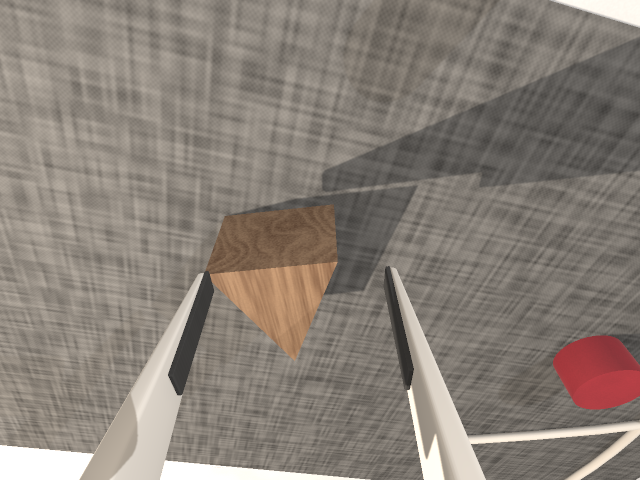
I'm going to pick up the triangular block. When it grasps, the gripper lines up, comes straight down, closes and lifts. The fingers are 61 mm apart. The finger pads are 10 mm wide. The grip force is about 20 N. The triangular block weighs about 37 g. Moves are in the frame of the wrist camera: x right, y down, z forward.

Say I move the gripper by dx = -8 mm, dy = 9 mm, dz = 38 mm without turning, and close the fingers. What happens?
It's held firmly, and lifts cleanly.

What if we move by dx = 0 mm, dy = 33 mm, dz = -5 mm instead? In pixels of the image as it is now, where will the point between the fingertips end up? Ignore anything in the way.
[297, 377]

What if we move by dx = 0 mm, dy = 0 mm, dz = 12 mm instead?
[299, 275]

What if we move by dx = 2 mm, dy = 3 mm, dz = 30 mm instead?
[306, 277]
